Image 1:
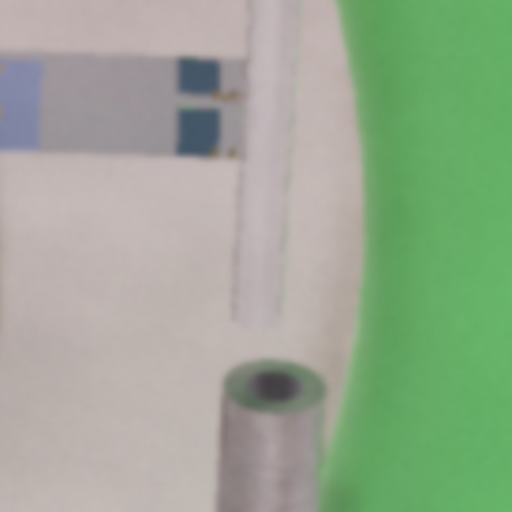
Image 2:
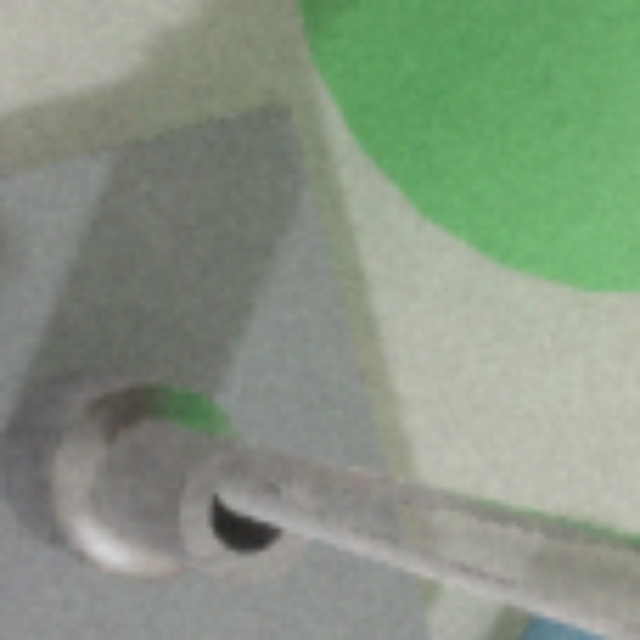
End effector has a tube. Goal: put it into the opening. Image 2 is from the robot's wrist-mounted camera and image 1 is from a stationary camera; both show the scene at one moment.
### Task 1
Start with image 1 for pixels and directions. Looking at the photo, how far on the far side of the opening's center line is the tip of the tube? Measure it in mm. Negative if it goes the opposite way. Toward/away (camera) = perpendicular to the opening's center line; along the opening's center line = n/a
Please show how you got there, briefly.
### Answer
Image 1: tip at (256, 317), opening at (274, 386)
Image 2: tip at (249, 479), opening at (248, 514)
Let g be the gap along the axis, d the offset away from image 1's camera, and s the offset to the right in image 1
s ≈ -2.1 mm
In image 1 it looks 6.3 mm out along the axis: 0.86 g + 0.51 d = 6.3
In image 2 it looks -2.3 mm across the axis (down is positive): -1.0 d - 0.03 s = -2.3
Solving: g = 5.9 mm, d = 2.4 mm
Final answer: +2.4
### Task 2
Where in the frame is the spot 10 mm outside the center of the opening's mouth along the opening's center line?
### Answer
(280, 293)
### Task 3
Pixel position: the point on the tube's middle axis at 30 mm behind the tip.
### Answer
(273, 32)
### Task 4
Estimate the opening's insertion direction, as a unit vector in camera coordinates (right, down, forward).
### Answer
[-0.05, 0.95, 0.32]
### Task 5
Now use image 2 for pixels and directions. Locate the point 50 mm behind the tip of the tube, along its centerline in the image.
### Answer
(471, 542)
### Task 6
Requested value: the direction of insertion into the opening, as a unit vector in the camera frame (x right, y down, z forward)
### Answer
[-0.32, 0.00, 0.95]
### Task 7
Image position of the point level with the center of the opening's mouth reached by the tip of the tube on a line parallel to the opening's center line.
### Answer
(230, 473)
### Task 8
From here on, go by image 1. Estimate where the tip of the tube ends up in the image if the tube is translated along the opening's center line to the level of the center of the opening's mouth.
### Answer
(253, 372)
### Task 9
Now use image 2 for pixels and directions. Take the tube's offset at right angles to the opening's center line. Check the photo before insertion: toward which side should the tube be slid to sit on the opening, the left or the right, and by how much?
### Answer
The right, 1.3 mm
